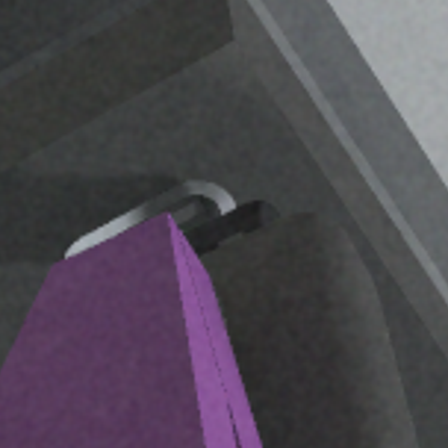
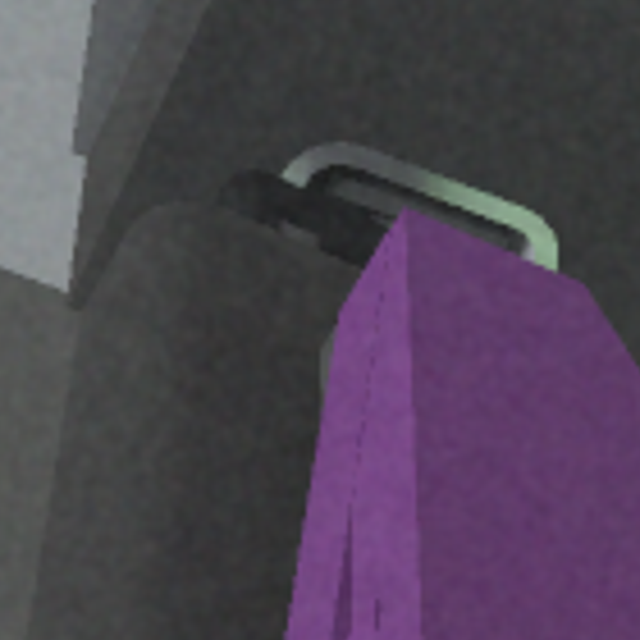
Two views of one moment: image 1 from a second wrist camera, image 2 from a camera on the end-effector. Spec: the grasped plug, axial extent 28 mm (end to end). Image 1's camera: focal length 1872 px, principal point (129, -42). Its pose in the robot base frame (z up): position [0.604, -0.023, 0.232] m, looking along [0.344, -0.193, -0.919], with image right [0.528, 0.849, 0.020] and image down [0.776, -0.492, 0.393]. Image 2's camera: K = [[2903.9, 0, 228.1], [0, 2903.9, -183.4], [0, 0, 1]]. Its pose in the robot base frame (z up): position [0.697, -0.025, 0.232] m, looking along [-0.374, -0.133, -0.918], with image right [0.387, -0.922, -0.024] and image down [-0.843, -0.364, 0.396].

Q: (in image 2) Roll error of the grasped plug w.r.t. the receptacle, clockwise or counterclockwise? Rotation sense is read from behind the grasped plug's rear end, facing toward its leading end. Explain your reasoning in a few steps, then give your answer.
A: Across its leading end, its midline runs from (223, 183) to (443, 282)
Matched to the receptacle, that would run from (219, 189) to (446, 277)
So it's rolled about 3° clockwise
Final answer: Clockwise

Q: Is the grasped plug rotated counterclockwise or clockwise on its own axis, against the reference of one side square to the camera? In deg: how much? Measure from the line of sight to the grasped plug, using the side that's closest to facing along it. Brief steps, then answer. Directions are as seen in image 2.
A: Across its leading end, its midline runs from (223, 183) to (443, 282)
Square to the camera, that would run from (210, 229) to (457, 237)
So it's rolled about 26° clockwise
Final answer: Clockwise, 26°

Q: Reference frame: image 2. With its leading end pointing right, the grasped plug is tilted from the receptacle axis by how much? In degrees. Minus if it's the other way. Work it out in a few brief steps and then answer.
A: Leading end at (333, 233)
10 mm back along its center line: (328, 414)
If it were straight, that would be at (336, 409)
The difference has a component of 8.7 px left
At about 33.35 px/mm, that's 8.7 / 33.35 = 0.3 mm
Its rear end leans asin(0.3 / 10) = 2° that way, so its leading end points right
Final answer: 2

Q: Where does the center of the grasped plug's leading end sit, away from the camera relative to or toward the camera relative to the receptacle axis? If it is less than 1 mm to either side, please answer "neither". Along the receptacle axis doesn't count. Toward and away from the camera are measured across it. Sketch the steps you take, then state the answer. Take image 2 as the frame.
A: Image 2: leading end at (333, 233), receptacle at (418, 227)
Image 1: leading end at (206, 243), receptacle at (149, 241)
Let g be the gap along the axis, d the offset away from image 2's camera, and s the offset to the right in image 2
s ≈ -2.8 mm
In image 2 it looks 0.0 mm out along the axis: 0.52 g + 0.85 d + 0.02 s = 0.0
In image 1 it looks 0.3 mm out along the axis: 0.53 g - 0.49 d + 0.7 s = 0.3
Solving: g = 2.8 mm, d = -1.6 mm
Final answer: Toward
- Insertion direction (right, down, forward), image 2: [0.02, -0.40, 0.92]
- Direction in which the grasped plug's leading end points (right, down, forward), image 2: [0.05, -0.41, 0.91]
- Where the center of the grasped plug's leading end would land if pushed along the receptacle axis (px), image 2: (333, 190)
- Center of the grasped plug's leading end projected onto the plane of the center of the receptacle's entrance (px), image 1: (203, 215)
